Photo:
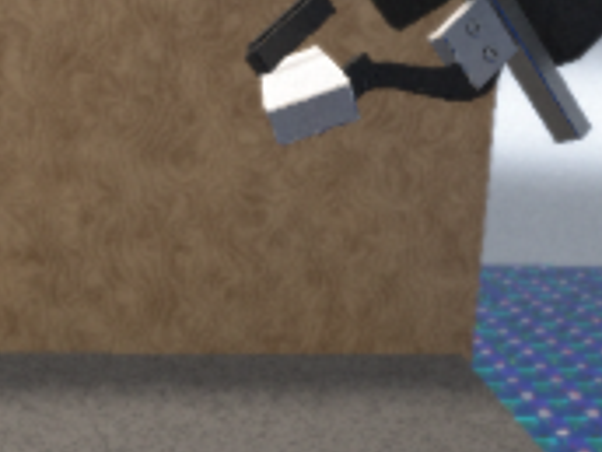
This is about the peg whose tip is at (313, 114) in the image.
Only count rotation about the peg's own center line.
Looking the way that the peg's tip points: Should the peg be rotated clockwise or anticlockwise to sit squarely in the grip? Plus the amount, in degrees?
20° clockwise
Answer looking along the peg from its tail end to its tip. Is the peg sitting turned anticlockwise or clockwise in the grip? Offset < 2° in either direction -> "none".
anticlockwise
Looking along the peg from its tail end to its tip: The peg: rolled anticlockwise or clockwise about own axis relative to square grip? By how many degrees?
20° anticlockwise
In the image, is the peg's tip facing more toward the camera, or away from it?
toward
